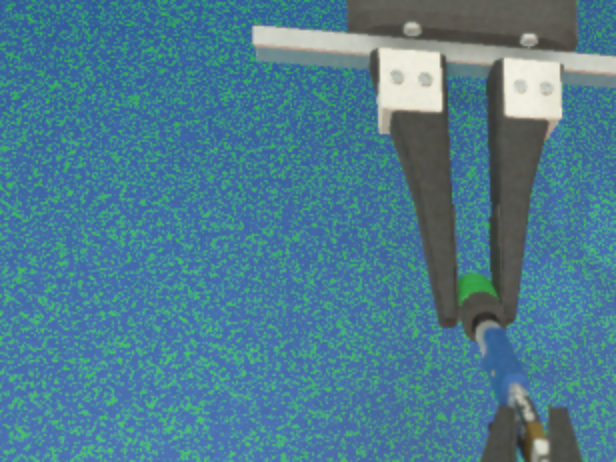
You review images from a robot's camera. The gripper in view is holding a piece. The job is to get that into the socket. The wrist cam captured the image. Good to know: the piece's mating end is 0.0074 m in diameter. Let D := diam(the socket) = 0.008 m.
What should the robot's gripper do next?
It's lined up and straight, so slide it straight in.

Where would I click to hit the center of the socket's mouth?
[485, 325]

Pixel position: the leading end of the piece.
[488, 332]

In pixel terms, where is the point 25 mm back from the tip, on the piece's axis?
[505, 375]

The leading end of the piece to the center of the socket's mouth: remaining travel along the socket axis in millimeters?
4.8 mm

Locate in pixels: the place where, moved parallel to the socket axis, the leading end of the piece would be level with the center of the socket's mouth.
[485, 325]

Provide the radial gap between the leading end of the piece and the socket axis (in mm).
0.1
